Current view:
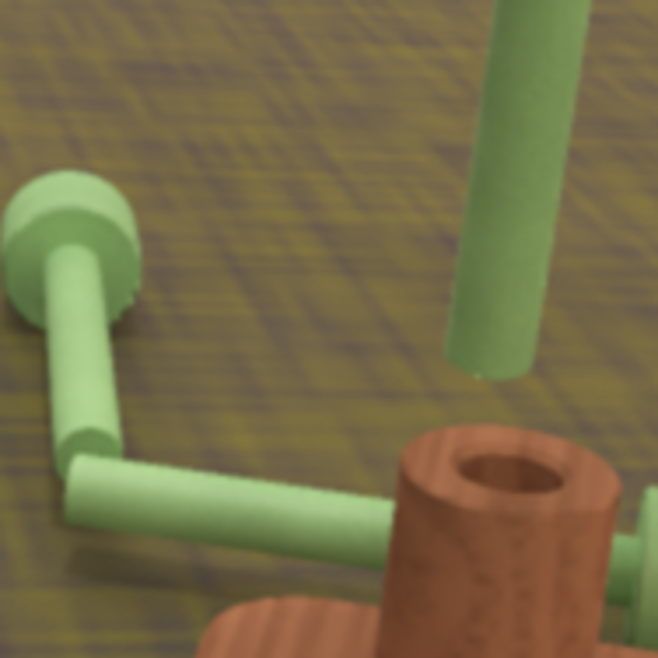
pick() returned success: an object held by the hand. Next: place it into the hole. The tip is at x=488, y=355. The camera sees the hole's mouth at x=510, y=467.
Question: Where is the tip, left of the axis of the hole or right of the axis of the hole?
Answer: Left
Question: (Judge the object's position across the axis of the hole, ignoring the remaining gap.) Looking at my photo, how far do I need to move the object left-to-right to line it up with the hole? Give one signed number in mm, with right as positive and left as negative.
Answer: +3.4 mm
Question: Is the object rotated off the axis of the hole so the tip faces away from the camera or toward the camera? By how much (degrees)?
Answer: Away, 10 degrees
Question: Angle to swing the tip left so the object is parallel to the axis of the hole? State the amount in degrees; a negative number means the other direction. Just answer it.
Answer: -1
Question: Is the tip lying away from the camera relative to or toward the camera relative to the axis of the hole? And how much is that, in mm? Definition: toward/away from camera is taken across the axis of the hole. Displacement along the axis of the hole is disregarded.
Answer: Toward, 4.3 mm
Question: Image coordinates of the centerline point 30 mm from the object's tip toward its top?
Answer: x=534, y=50
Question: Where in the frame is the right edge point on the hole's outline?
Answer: x=564, y=475
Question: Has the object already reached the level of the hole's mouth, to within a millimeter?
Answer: No
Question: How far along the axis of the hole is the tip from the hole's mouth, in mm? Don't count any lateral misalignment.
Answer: 12.1 mm
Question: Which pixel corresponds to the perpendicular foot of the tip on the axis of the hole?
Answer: x=528, y=344
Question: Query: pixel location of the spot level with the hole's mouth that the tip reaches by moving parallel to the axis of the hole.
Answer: x=471, y=480
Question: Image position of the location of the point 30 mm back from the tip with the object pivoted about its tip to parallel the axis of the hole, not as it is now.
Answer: x=533, y=31
